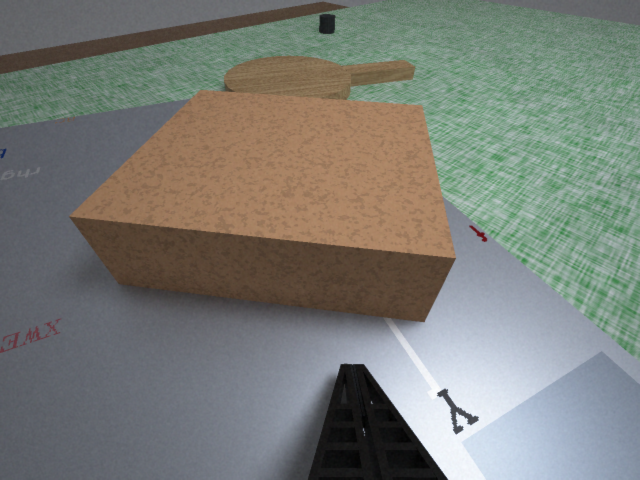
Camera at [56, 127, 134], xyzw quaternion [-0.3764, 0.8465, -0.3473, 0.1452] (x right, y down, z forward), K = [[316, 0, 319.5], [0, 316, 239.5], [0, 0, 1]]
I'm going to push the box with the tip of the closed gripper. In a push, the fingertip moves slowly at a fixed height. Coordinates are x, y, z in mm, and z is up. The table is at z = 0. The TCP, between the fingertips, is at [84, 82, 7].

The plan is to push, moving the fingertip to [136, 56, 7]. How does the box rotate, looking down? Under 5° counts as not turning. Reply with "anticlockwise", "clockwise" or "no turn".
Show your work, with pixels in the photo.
The push goes from [352, 369] to [313, 262].
In the photo, it goes mostly up.
The center of mass is at [290, 183]. Projected to the push's height, it's at [291, 203].
The push's line passes through the center of mass.
Pushing up, through the center of mass, slides it with almost no turn.
Answer: no turn

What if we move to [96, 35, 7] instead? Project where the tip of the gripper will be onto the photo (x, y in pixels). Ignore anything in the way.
[398, 287]

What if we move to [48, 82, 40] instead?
[458, 418]
